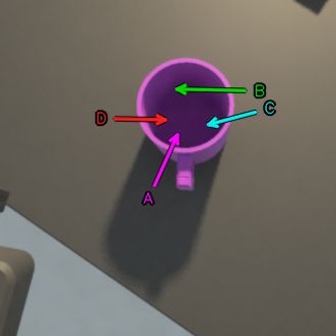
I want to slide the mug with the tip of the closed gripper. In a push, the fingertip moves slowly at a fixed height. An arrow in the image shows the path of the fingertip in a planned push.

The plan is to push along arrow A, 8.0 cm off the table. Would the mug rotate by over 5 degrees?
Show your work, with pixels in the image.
The push goes from [154, 185] to [177, 135].
In the image, it goes mostly up.
The center of mass is at [188, 123]. Projected to the push's height, it's at [186, 115].
The push's line passes through the center of mass.
Pushing up, through the center of mass, slides it with almost no turn.
Answer: No
